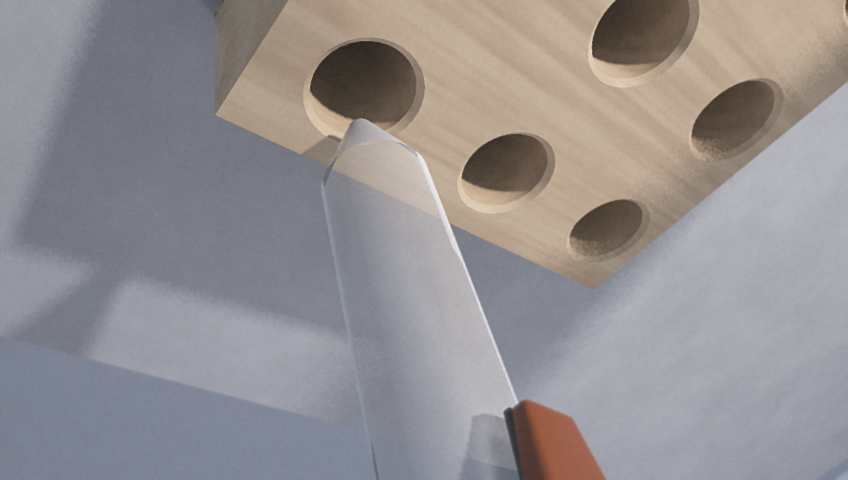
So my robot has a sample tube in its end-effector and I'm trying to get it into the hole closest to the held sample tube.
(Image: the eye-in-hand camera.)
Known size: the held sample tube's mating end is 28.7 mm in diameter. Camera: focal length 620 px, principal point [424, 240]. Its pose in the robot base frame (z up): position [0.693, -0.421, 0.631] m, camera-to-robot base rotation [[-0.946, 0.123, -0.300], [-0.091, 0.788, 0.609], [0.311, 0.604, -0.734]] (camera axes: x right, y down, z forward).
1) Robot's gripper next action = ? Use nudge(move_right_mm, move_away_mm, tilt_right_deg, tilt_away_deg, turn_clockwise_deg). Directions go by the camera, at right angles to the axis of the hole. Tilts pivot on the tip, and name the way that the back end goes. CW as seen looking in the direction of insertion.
nudge(4.2, -8.3, 0, 0, 0)

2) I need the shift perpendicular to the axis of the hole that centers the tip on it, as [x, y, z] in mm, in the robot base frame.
[-1.5, -9.1, 1.1]

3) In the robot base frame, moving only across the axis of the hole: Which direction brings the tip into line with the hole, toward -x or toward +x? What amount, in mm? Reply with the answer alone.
2 mm -x

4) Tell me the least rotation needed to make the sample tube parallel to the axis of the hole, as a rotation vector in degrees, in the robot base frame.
[0, 0, 0]

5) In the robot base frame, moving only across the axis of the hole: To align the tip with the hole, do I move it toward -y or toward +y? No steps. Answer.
-y

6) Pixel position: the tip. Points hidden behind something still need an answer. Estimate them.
[360, 129]

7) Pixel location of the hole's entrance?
[365, 95]

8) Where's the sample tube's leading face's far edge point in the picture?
[363, 138]

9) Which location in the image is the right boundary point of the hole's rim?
[417, 80]

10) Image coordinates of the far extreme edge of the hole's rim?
[377, 137]

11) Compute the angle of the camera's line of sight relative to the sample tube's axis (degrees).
36

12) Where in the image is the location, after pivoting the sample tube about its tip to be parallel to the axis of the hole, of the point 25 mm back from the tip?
[375, 183]

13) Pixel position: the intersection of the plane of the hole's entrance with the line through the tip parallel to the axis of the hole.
[358, 122]
